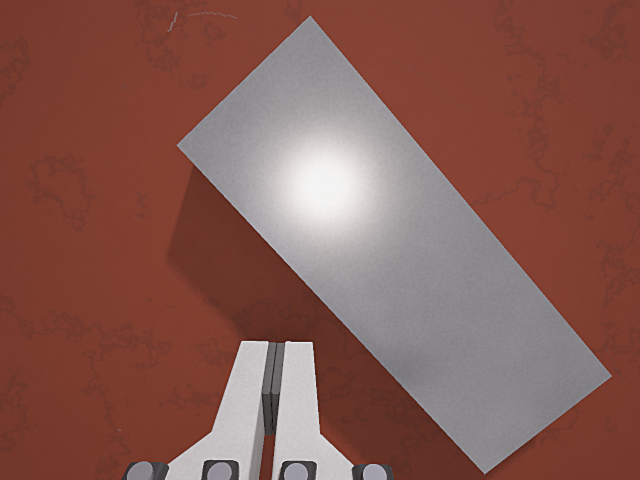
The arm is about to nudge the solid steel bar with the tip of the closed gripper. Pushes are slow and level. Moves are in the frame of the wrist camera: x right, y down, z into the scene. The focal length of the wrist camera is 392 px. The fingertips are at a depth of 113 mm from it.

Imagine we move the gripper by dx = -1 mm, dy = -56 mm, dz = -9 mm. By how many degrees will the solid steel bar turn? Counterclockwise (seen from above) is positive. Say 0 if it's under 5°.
-19

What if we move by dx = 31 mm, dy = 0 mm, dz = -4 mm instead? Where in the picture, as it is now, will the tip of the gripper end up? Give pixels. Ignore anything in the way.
[389, 368]

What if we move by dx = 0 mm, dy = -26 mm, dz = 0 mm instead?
[278, 271]
